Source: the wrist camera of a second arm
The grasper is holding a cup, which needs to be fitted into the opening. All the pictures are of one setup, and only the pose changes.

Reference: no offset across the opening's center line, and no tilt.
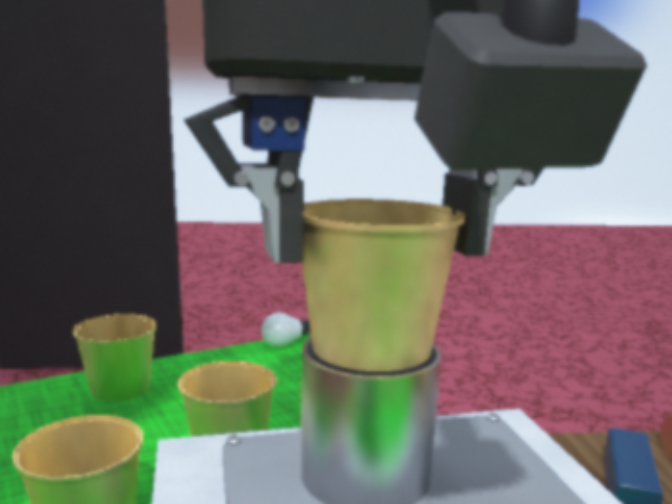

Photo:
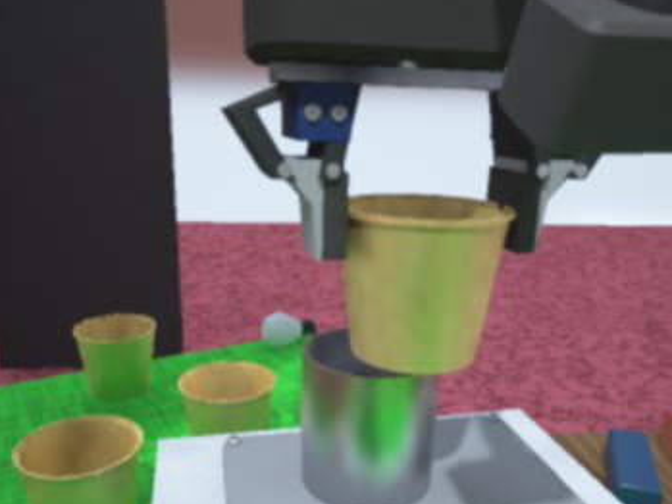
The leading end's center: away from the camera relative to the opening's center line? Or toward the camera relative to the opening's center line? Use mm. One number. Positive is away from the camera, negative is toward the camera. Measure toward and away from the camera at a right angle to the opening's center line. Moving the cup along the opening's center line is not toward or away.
-8.8
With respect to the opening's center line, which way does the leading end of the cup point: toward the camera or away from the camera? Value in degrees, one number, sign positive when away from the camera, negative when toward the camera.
0.0
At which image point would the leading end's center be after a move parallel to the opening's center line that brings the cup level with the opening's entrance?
(411, 360)
